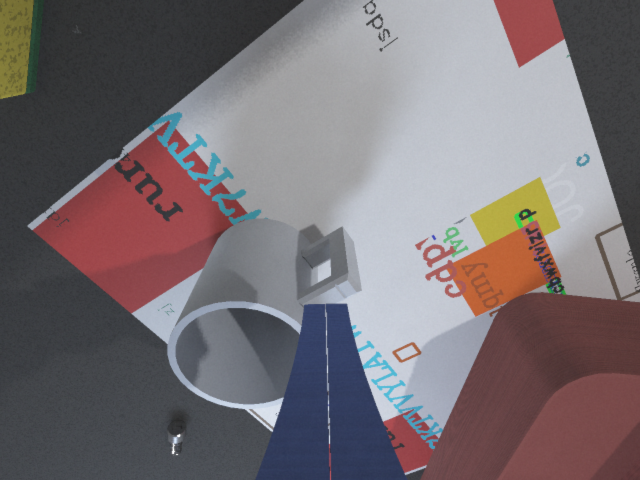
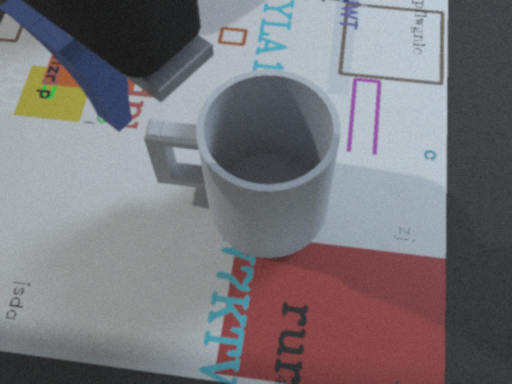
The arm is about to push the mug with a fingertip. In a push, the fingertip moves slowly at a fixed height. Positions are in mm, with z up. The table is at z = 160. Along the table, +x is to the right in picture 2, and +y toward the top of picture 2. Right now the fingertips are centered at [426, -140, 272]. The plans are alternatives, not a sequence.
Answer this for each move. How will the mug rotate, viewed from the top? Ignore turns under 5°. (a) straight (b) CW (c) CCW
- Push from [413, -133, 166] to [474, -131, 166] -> c
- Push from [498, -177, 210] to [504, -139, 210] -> c
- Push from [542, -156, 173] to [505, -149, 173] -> b
